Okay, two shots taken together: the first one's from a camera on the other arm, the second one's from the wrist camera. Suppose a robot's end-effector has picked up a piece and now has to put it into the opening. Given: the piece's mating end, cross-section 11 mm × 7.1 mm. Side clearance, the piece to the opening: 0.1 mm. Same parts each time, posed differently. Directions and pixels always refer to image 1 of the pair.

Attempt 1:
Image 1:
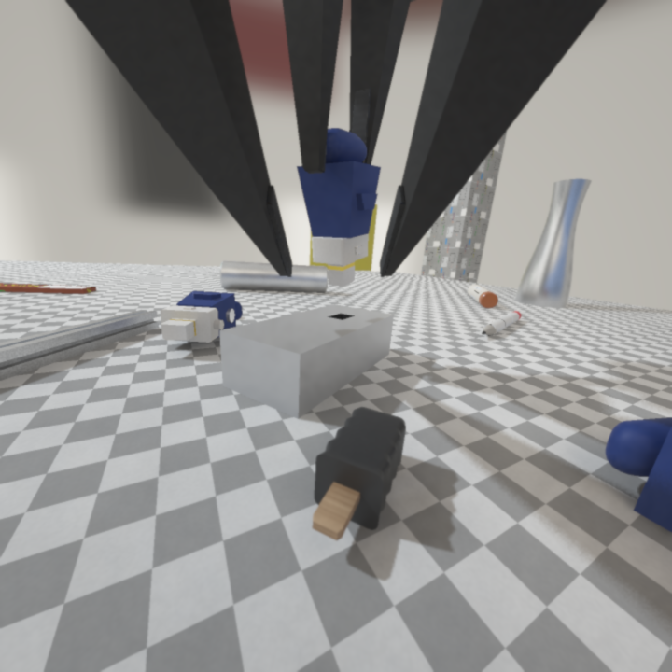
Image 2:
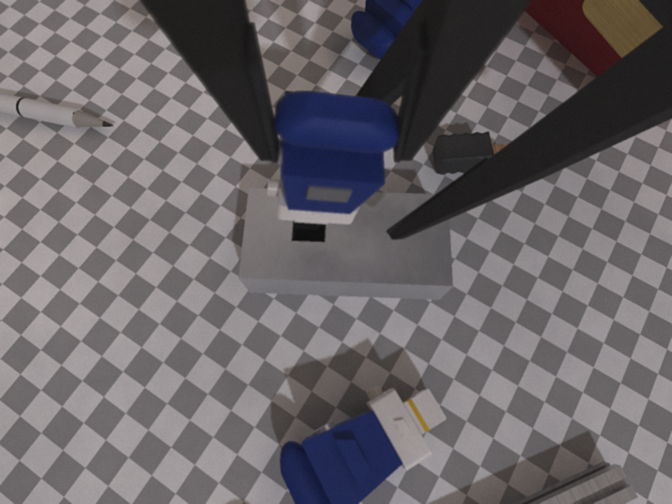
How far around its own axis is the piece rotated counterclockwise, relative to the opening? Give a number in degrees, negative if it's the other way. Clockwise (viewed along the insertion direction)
2
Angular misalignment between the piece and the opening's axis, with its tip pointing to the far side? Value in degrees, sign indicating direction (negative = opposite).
9
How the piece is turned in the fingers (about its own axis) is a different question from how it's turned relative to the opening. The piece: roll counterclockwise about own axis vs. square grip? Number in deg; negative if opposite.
0
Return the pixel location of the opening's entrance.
(341, 316)
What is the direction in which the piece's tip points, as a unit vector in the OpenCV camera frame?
[0.02, 0.90, 0.43]

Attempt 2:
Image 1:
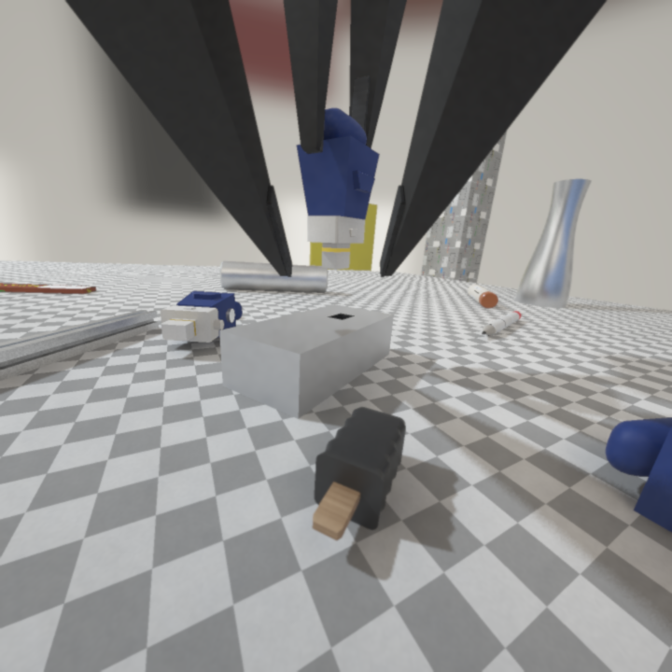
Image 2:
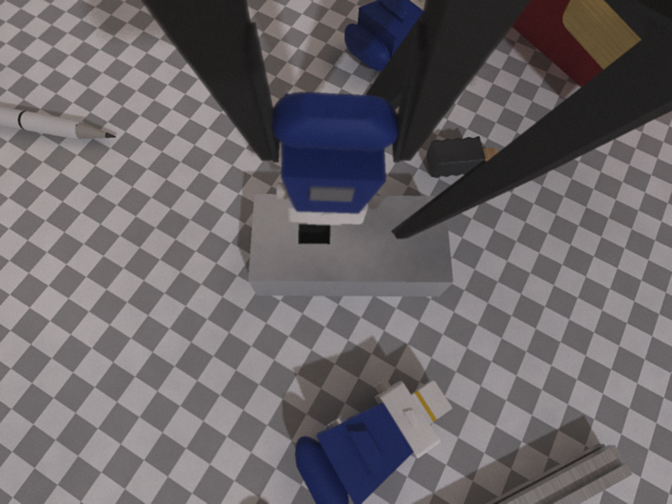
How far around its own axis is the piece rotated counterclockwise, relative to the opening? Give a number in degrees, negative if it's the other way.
0
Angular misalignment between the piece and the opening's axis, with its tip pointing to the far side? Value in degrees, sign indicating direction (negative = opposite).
2
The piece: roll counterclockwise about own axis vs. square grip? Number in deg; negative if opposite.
0
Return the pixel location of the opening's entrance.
(341, 316)
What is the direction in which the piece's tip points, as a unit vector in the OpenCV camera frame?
[-0.03, 0.94, 0.33]

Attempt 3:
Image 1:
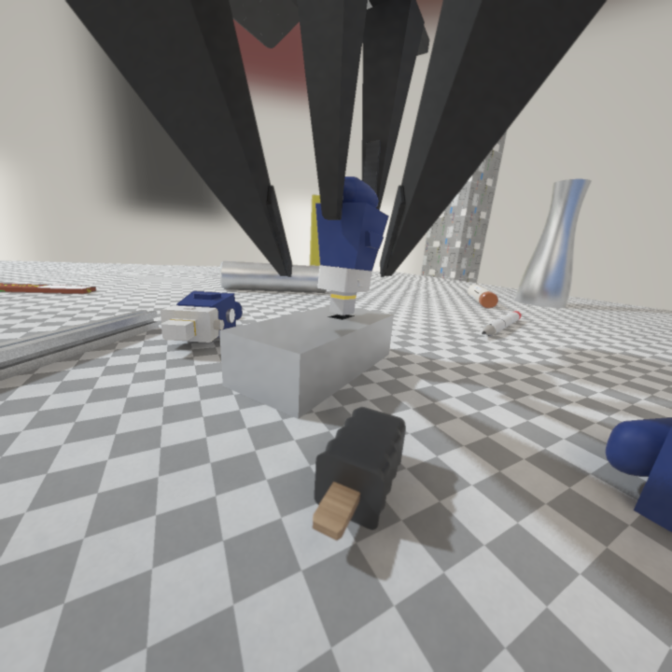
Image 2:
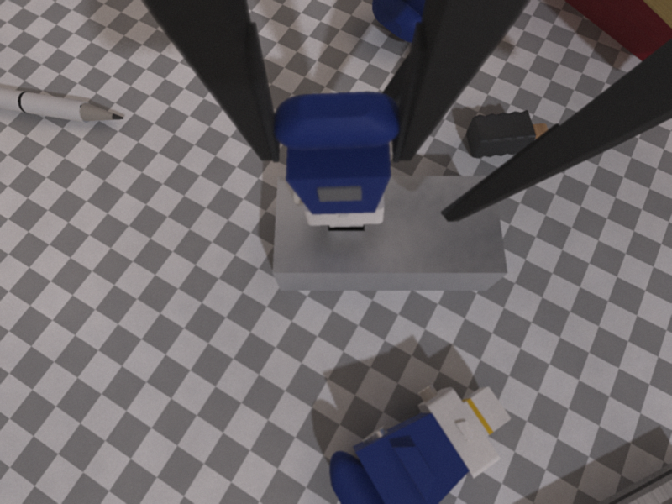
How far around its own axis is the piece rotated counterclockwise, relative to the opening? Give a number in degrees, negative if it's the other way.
0
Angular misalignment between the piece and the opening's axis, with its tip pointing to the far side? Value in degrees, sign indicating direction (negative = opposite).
-3
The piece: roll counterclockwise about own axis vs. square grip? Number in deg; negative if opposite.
0
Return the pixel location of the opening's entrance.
(341, 316)
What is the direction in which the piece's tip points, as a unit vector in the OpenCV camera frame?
[-0.11, 0.97, 0.24]

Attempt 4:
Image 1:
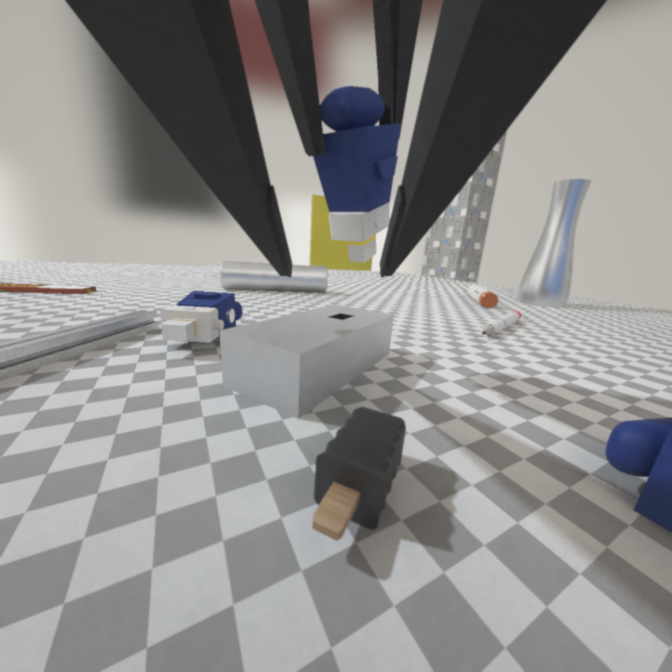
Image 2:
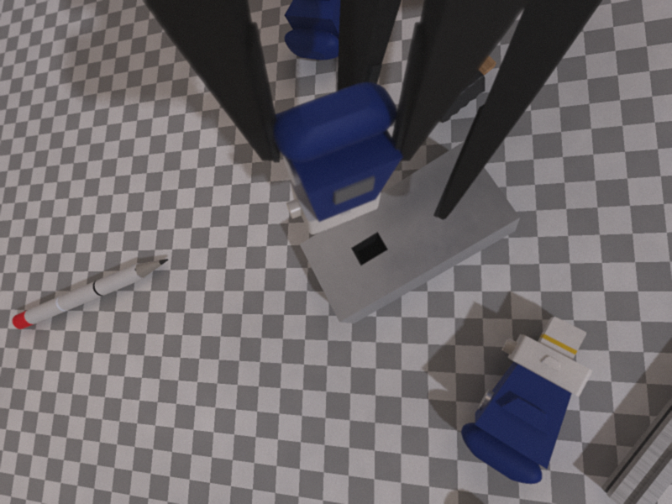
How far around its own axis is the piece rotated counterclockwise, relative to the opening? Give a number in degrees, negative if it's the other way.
-3
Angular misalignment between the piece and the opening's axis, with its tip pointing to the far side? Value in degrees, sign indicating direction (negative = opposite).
18
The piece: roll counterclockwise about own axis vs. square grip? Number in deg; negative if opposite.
24
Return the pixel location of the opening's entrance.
(341, 316)
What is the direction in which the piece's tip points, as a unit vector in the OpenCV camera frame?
[0.12, 0.82, 0.55]

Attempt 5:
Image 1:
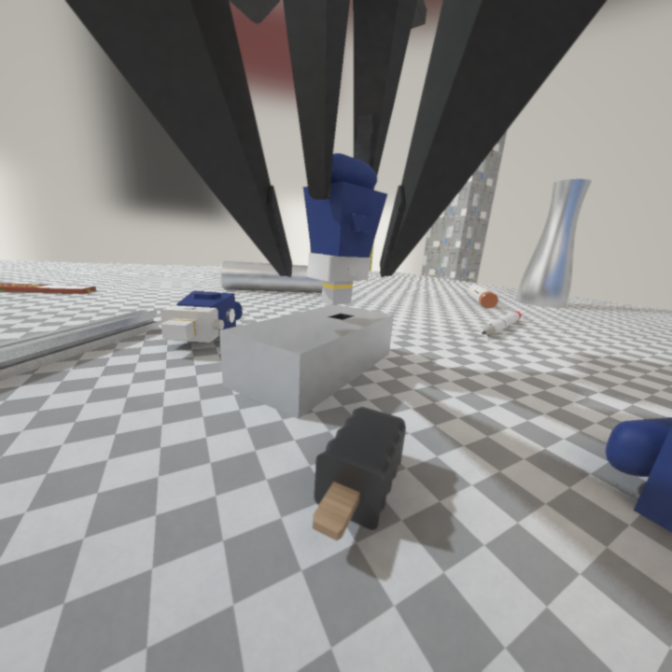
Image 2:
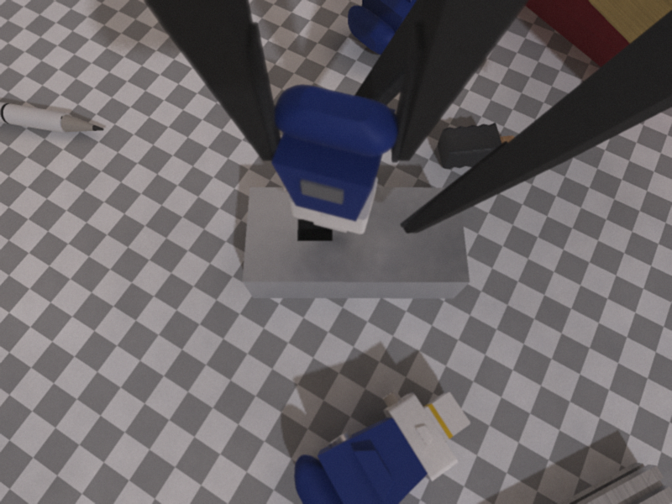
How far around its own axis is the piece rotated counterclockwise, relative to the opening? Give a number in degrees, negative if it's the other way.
-16
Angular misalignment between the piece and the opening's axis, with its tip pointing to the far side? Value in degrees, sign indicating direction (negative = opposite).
2
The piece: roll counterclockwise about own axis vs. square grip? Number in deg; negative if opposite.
-16
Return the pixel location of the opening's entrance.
(341, 316)
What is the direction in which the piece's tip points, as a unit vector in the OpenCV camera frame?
[-0.08, 0.95, 0.31]
